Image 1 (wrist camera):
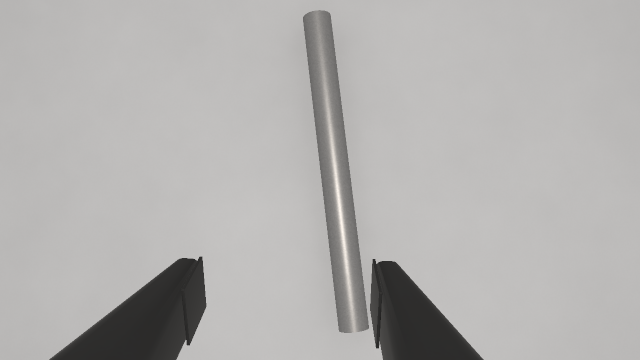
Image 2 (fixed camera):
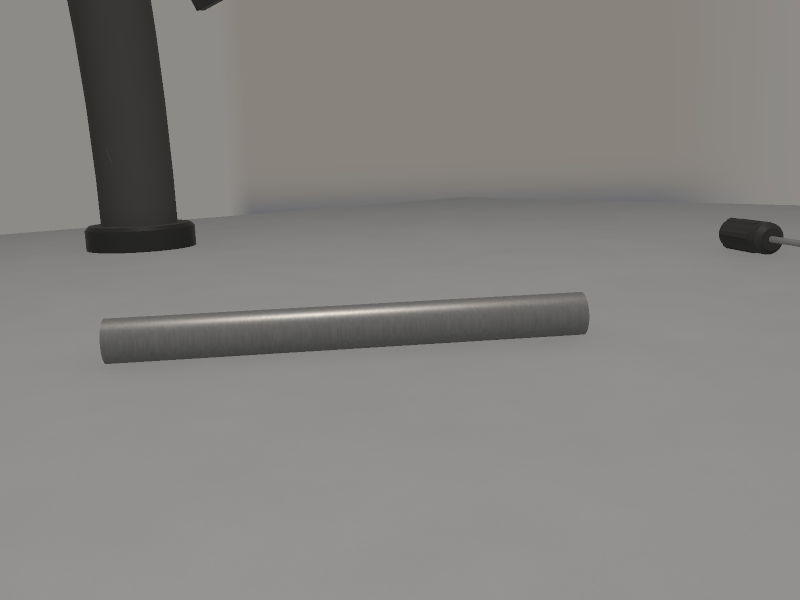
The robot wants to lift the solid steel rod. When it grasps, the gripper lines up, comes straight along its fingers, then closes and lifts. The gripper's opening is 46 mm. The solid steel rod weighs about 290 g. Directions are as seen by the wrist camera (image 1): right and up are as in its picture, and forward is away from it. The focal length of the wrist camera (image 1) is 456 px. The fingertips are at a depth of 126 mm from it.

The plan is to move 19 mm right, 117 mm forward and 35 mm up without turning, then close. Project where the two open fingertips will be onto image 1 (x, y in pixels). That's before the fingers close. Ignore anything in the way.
[295, 167] and [381, 168]

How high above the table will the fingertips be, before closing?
19 mm

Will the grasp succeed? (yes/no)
no
